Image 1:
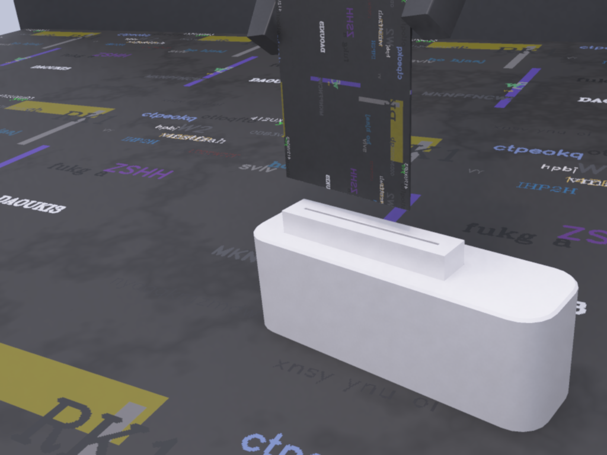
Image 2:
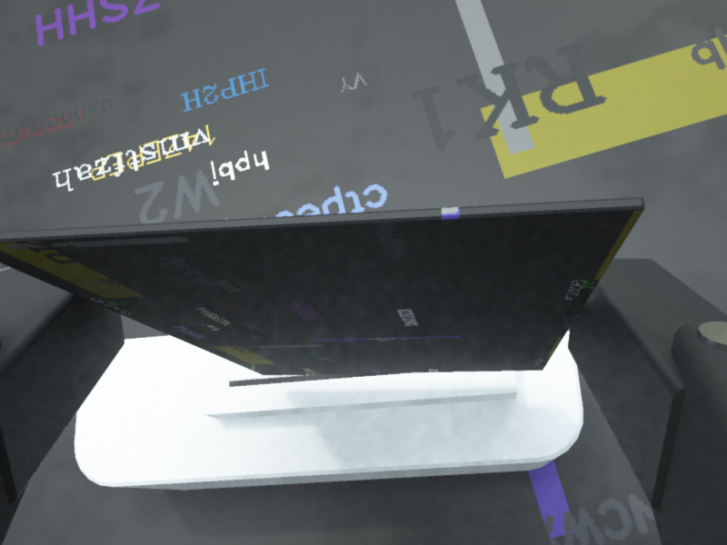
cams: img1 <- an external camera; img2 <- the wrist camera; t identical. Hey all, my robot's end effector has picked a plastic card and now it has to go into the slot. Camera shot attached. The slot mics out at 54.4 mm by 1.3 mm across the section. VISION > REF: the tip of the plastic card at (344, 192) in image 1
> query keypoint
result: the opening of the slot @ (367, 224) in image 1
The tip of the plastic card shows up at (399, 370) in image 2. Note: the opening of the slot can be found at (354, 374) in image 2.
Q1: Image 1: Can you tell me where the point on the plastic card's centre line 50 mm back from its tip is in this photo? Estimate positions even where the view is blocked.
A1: (339, 42)

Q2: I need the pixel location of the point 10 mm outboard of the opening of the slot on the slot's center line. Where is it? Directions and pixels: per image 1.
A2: (365, 197)

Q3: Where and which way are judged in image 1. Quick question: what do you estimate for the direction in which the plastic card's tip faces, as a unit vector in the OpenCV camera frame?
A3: [0.05, 0.92, 0.40]

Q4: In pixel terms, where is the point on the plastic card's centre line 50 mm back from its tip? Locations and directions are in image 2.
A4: (354, 318)

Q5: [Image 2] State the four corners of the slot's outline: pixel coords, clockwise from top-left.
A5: (233, 380), (481, 361), (481, 367), (233, 386)

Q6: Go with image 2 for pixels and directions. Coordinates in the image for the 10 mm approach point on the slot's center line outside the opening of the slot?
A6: (345, 365)

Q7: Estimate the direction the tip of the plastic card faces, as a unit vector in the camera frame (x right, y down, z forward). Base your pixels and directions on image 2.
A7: [0.16, 0.26, 0.95]

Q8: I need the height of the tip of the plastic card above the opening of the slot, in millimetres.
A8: 9 mm

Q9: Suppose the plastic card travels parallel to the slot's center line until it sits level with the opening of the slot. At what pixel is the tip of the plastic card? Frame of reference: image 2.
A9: (404, 378)

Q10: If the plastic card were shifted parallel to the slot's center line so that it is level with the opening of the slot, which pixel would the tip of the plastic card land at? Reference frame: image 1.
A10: (345, 216)

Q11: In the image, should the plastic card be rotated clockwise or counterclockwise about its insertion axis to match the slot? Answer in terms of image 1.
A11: counterclockwise

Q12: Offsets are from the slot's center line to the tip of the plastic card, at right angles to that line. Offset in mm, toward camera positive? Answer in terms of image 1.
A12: -8 mm

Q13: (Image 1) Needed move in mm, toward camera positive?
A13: 8 mm

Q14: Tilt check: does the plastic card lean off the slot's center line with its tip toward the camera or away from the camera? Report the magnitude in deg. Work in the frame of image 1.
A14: Toward, 2°

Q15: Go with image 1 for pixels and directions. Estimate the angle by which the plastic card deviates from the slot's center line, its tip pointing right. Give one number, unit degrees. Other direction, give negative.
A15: -2
